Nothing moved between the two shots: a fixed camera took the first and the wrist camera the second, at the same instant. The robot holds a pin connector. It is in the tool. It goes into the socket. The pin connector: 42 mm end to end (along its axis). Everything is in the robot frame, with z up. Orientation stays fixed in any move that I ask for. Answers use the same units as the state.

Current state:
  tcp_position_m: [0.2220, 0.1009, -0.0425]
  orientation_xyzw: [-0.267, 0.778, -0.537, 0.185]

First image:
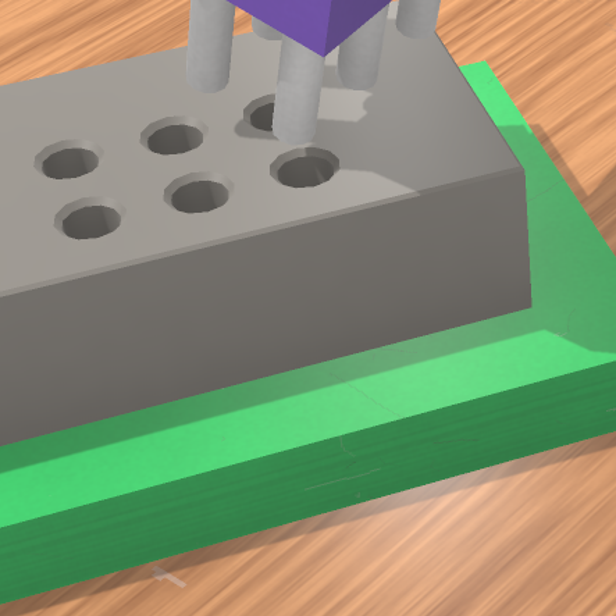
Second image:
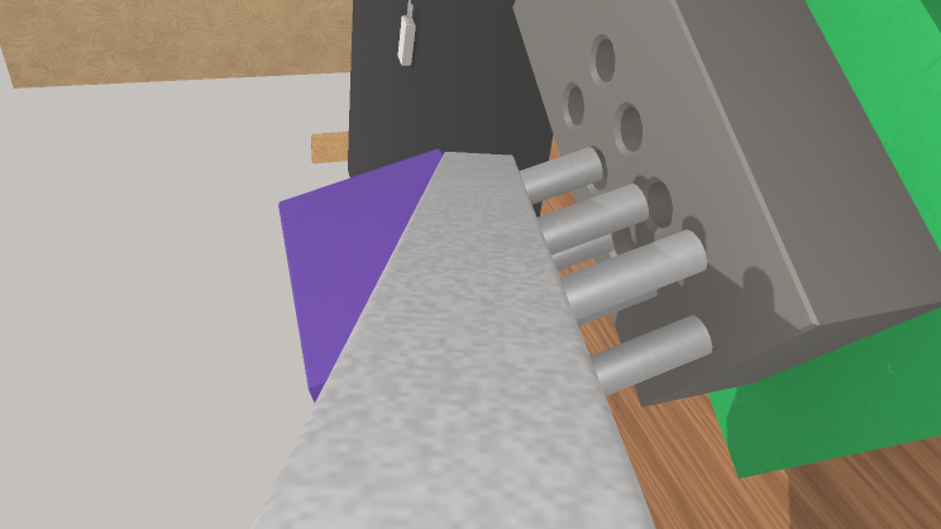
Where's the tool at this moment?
[0.2220, 0.1009, -0.0425]
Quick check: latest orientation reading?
[-0.267, 0.778, -0.537, 0.185]
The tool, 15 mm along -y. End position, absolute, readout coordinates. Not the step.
[0.2220, 0.0859, -0.0425]
